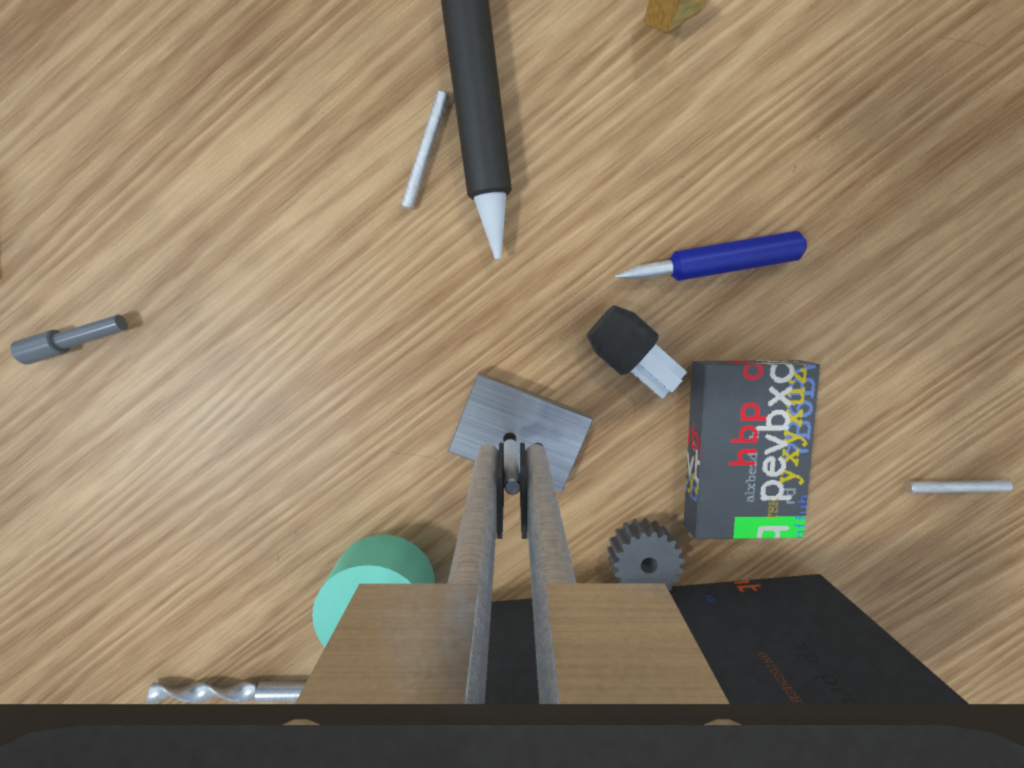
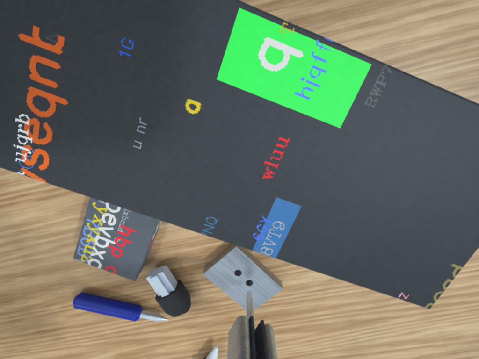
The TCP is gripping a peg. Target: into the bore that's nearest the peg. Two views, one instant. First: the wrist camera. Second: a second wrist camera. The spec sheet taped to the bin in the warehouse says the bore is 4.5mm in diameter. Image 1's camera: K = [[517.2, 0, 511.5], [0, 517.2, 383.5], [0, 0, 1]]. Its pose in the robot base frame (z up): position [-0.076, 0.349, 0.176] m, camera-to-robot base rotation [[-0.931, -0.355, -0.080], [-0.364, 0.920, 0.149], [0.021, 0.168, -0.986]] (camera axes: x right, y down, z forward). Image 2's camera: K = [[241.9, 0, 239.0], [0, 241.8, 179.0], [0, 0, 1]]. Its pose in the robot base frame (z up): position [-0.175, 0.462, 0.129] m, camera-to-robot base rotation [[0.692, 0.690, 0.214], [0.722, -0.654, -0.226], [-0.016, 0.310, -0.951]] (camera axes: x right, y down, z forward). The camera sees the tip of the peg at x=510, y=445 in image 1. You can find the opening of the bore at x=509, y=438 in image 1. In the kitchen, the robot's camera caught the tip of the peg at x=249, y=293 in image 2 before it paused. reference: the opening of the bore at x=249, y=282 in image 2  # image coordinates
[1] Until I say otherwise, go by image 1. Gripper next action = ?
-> It's lined up and straight, so push it straight in.
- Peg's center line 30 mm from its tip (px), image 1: x=512, y=478
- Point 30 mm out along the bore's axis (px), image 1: x=511, y=468
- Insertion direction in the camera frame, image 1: [-0.02, -0.17, 0.99]
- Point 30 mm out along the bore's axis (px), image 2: x=250, y=326
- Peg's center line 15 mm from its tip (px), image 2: x=250, y=315
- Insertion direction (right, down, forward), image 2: [0.02, -0.31, 0.95]
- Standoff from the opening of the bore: 8.1 mm
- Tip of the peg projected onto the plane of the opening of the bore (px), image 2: x=249, y=283
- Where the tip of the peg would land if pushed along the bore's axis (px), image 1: x=509, y=438
